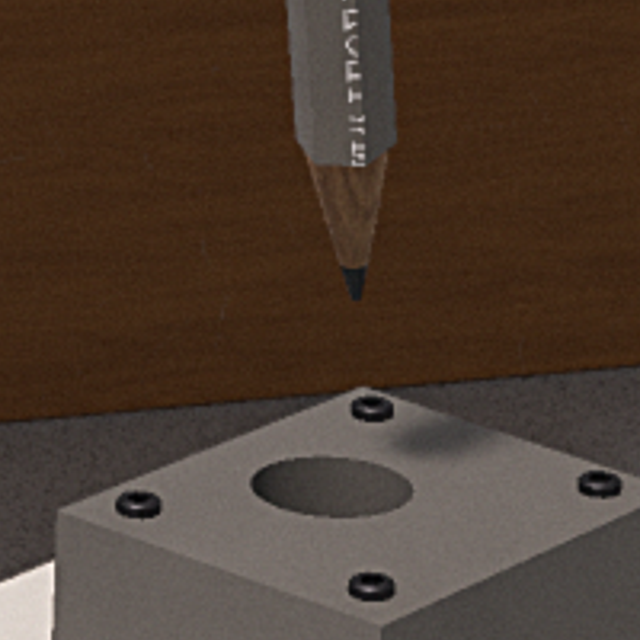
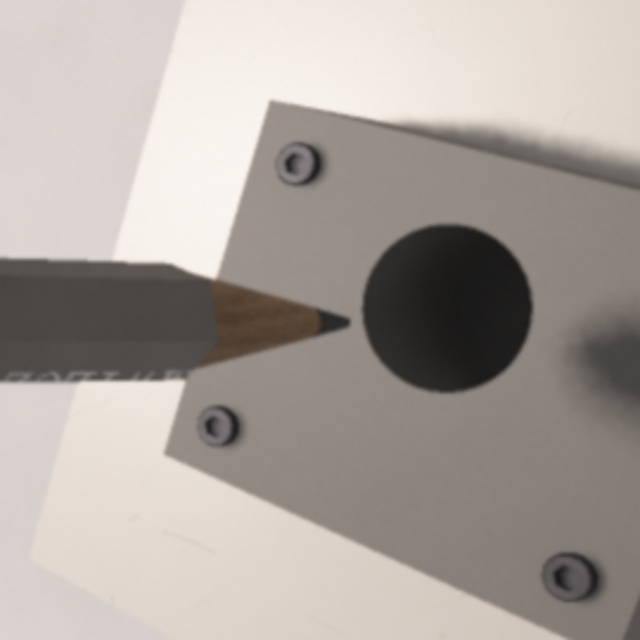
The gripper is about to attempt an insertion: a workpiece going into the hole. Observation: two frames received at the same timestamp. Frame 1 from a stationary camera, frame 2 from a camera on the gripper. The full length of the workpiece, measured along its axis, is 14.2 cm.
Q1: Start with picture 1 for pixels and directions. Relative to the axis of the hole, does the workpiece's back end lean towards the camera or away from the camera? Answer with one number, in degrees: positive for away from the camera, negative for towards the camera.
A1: -16
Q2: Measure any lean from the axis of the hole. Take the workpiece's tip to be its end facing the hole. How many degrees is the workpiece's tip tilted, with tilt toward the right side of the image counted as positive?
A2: 6°
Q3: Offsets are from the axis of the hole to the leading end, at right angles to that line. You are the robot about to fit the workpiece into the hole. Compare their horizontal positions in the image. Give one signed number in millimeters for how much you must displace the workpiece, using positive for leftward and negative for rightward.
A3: +1 mm
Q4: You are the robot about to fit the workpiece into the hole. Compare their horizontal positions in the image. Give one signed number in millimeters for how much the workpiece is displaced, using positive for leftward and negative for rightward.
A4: -1 mm
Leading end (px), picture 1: (356, 298)
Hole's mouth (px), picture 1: (332, 486)
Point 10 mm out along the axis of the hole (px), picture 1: (337, 390)
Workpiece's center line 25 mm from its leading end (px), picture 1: (342, 82)
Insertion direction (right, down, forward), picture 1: [-0.07, 0.95, 0.31]
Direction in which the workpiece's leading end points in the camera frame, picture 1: [0.03, 0.83, 0.56]
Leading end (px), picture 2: (346, 322)
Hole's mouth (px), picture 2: (444, 308)
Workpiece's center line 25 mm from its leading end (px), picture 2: (112, 320)
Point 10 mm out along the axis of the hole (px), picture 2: (396, 308)
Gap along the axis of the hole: 20 mm
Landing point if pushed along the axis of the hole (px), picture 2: (445, 322)
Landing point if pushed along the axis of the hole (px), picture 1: (344, 488)
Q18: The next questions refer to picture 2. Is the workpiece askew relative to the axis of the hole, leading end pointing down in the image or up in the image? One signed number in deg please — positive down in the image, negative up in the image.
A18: 0
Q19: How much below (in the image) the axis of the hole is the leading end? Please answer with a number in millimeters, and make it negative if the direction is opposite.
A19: 1
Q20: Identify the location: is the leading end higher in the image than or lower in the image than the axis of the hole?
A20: Lower
